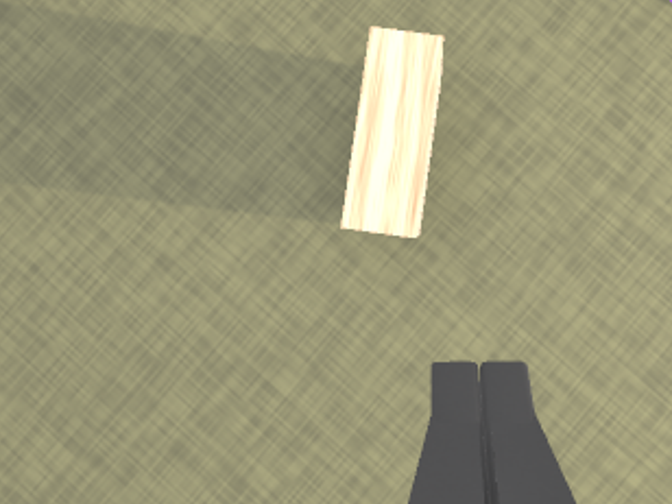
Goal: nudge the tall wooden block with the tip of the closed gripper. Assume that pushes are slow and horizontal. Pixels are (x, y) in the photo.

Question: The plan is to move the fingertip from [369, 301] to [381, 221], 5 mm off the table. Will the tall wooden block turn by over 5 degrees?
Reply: No.
